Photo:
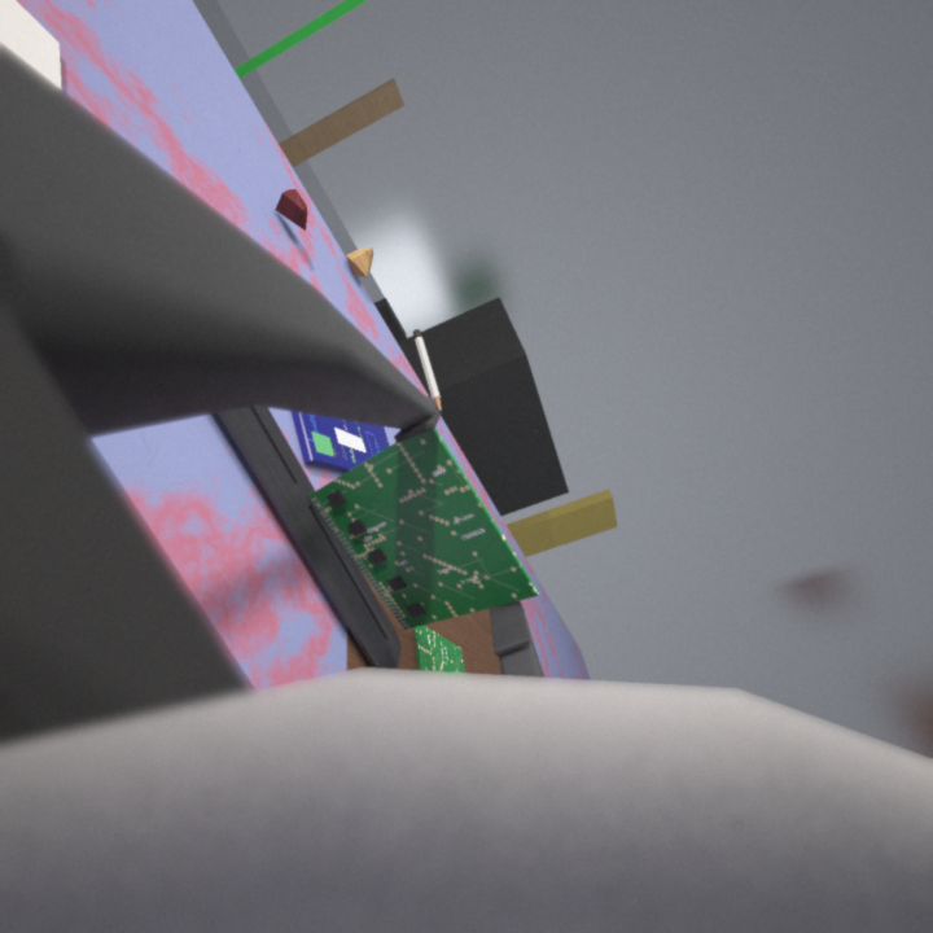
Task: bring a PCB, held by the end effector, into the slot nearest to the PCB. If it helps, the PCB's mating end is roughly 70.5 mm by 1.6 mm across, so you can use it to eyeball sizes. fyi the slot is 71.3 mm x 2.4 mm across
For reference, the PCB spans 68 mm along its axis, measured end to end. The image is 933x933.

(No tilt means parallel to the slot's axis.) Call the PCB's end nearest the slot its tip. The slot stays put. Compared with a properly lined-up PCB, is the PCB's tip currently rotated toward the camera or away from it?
The tip is rotated 22° away from the camera.
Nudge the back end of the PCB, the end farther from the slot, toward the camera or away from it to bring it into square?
Away from it
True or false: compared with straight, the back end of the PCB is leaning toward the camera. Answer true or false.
true
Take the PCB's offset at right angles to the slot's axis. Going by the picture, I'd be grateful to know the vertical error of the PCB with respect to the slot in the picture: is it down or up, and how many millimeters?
Up, 4 mm
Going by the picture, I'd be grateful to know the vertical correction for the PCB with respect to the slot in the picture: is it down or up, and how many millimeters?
Down, 4 mm
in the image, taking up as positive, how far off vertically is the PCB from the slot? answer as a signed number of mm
+4 mm
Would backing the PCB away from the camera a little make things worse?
No
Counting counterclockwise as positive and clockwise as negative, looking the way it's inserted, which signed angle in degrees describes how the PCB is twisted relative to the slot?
-4°
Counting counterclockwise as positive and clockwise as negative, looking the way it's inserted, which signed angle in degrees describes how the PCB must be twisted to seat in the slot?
4°
